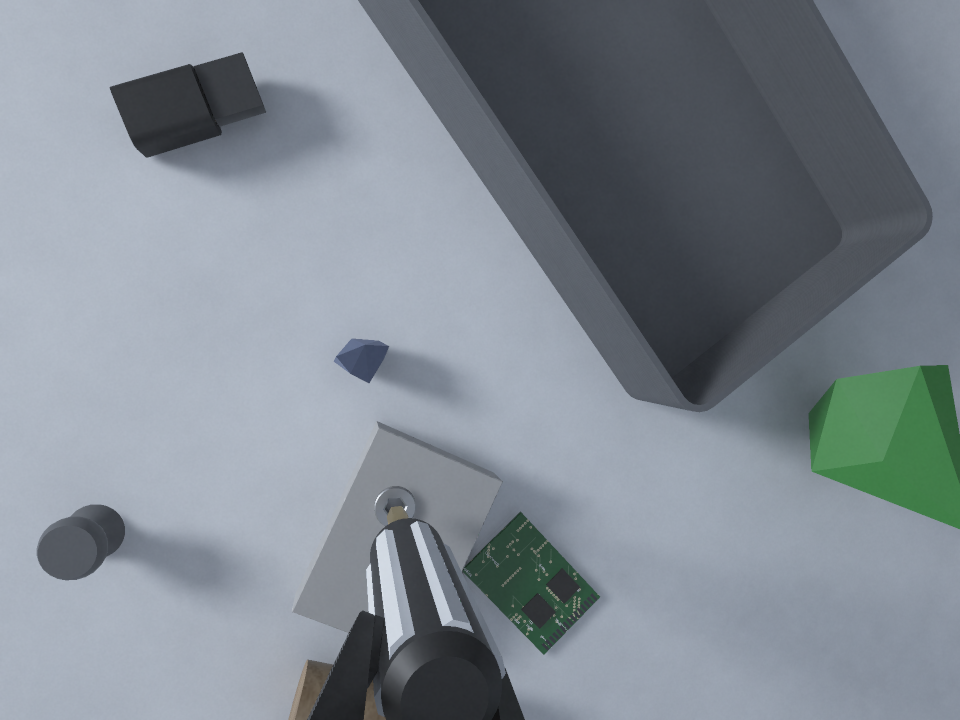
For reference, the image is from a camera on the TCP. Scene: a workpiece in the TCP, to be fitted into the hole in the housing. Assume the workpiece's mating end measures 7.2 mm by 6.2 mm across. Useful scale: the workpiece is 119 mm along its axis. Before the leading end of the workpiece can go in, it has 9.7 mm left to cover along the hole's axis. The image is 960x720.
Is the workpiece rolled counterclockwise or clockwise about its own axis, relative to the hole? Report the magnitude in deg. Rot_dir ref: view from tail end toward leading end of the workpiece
0 deg

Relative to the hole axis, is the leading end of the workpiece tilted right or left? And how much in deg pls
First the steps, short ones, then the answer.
Leading end at x=397, y=515
50 mm back along its center line: x=409, y=563
If it were straight, that would be at x=409, y=563
The difference has a component of 0.2 px right
At about 3.71 px/mm, that's 0.2 / 3.71 = 0.1 mm
Its tail end leans asin(0.1 / 50) = 0° that way
Answer: 0 deg
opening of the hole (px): x=395, y=507
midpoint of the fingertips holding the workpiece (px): x=428, y=644
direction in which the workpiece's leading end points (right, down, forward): [-0.19, -0.03, 0.98]
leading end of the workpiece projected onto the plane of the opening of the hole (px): x=395, y=507
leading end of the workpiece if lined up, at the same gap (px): x=397, y=515
